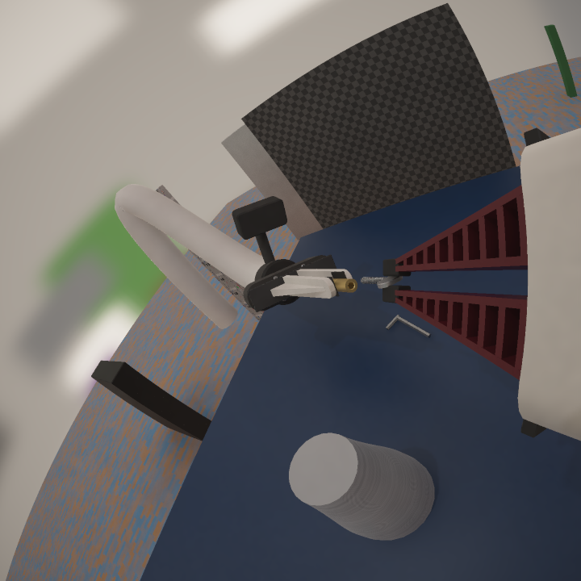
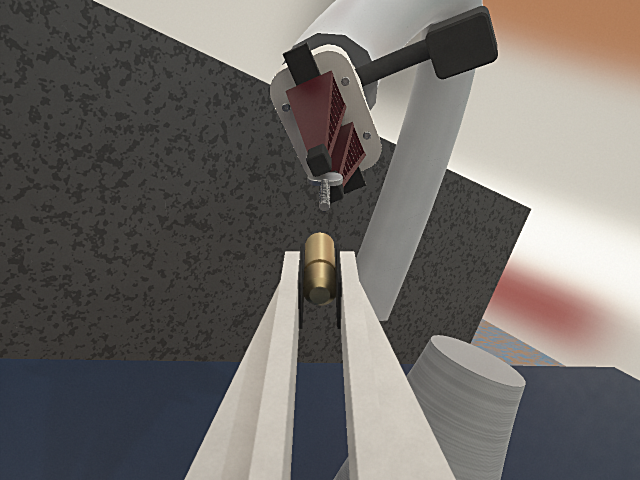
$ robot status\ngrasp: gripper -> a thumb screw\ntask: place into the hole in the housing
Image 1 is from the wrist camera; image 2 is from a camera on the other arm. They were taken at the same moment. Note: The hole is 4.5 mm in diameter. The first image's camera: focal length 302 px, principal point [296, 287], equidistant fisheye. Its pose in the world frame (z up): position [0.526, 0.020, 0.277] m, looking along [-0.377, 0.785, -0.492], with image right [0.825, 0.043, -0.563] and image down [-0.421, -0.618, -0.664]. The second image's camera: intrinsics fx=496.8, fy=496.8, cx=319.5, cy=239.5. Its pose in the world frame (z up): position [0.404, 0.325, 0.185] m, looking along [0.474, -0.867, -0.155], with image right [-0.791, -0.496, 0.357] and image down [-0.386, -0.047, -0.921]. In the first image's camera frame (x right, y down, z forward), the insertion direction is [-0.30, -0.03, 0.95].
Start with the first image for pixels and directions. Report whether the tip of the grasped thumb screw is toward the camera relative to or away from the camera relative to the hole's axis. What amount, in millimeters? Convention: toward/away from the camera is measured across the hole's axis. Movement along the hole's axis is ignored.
3.4 mm toward
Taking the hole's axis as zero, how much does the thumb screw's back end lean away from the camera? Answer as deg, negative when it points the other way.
-1.3
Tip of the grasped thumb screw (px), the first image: [363, 280]
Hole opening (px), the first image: [351, 285]
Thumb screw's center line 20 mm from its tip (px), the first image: [380, 280]
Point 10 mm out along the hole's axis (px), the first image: [358, 285]
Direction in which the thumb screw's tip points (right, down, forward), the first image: [-0.28, -0.03, 0.96]
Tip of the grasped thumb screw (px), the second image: [324, 206]
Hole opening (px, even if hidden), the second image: [319, 245]
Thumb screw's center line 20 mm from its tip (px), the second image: [324, 186]
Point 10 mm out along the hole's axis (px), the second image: [319, 232]
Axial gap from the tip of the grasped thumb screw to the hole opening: 21.8 mm
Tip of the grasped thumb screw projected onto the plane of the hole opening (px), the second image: [324, 232]
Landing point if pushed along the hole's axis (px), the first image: [347, 280]
